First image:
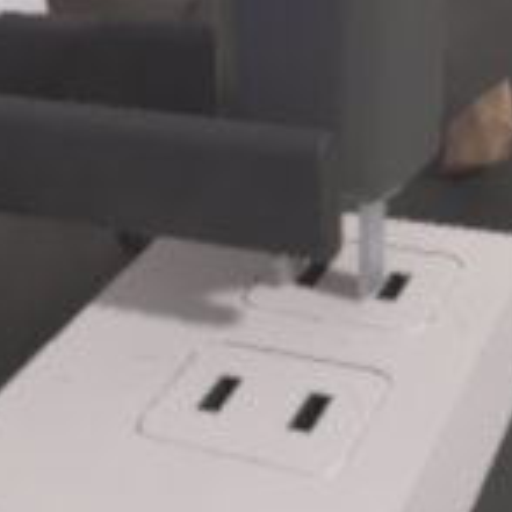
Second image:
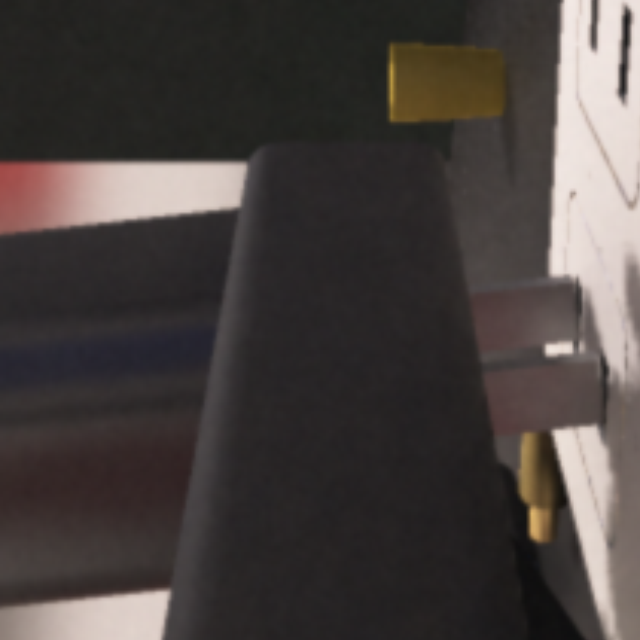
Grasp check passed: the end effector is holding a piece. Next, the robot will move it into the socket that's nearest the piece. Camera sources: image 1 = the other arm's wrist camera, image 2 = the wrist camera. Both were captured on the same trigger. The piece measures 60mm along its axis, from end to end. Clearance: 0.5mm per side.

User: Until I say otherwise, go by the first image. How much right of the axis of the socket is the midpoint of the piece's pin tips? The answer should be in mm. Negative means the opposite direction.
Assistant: -3.2
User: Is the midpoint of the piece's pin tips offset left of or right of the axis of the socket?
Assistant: Left
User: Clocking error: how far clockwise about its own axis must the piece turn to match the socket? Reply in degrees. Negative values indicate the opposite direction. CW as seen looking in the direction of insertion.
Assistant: -1
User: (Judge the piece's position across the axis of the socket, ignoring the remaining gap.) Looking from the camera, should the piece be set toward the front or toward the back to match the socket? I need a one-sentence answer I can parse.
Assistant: It should be set toward the back.
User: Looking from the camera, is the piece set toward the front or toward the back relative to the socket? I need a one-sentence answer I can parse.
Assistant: It is set toward the front.
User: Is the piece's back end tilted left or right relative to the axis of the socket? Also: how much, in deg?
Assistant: Right, 4 degrees
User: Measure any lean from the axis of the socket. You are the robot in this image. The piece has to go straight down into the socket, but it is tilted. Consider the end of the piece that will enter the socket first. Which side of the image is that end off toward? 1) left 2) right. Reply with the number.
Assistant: 1
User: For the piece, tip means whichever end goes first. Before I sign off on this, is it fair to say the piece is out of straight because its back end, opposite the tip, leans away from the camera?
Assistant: Yes
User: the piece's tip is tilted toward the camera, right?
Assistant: yes
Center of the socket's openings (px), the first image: (352, 280)
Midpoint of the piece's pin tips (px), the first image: (330, 283)
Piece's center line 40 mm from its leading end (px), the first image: (330, 13)
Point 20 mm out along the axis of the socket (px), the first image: (344, 157)
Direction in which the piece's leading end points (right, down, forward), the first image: [0.03, 0.94, 0.35]
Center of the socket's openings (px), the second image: (589, 356)
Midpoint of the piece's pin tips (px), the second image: (589, 345)
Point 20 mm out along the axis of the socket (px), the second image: (372, 358)
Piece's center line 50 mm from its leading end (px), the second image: (36, 406)
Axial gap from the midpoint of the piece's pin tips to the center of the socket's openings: 0.6 mm
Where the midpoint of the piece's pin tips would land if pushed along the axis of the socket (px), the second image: (595, 345)
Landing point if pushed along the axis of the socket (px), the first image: (331, 286)
